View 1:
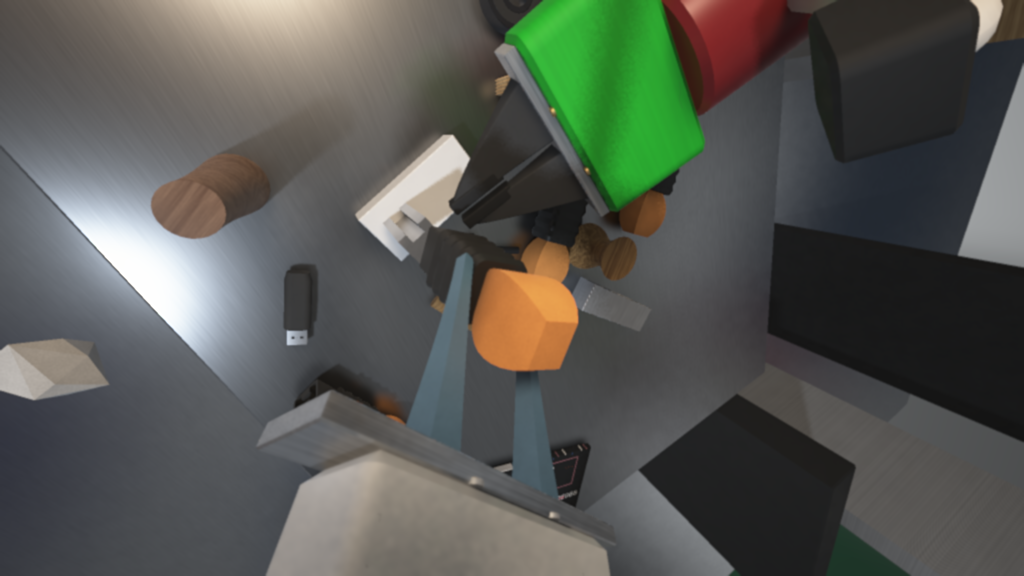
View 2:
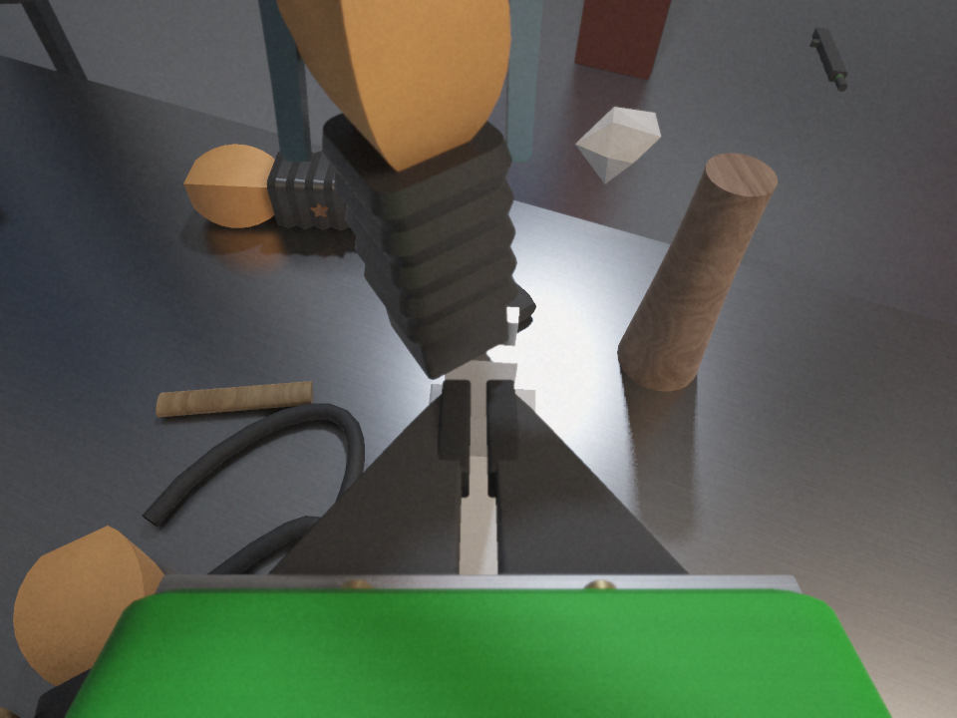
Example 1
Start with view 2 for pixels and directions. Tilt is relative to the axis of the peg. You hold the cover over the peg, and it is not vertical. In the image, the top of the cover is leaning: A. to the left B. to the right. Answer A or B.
A

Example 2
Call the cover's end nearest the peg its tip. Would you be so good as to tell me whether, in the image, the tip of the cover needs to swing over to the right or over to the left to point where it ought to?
It needs to swing 7.0° over to the left.

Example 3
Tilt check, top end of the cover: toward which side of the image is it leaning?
Left

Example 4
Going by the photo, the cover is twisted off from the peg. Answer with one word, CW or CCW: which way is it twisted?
CCW

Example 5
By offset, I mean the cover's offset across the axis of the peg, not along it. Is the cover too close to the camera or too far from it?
Too close

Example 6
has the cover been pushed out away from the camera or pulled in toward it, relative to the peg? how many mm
pulled in toward the camera, 5 mm

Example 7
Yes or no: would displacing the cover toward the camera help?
No

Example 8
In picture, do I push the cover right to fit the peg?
Yes

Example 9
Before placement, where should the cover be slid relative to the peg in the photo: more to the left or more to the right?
It should be slid more to the right.

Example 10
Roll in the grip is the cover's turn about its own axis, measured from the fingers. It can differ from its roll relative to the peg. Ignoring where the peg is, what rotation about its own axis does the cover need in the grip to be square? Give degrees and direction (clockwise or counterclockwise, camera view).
29.9° clockwise

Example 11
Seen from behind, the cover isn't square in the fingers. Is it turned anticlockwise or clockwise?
anticlockwise
